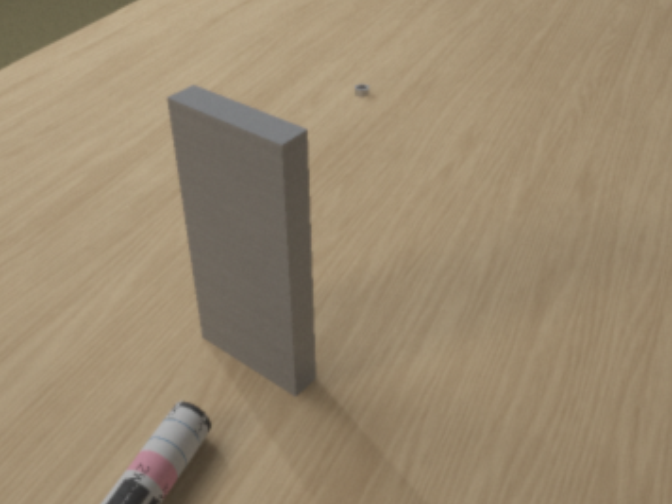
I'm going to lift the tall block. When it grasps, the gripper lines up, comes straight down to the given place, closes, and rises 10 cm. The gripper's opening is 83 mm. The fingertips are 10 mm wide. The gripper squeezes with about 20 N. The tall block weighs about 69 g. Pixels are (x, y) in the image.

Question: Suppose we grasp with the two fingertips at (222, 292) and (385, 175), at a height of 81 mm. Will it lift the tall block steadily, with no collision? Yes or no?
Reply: Yes
